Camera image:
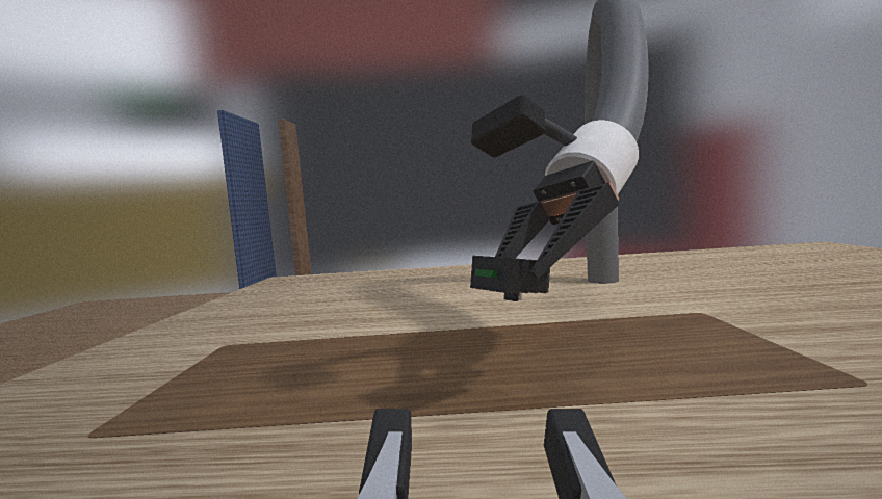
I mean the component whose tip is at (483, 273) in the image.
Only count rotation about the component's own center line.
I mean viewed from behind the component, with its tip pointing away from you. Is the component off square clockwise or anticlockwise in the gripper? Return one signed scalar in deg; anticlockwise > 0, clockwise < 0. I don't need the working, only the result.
10
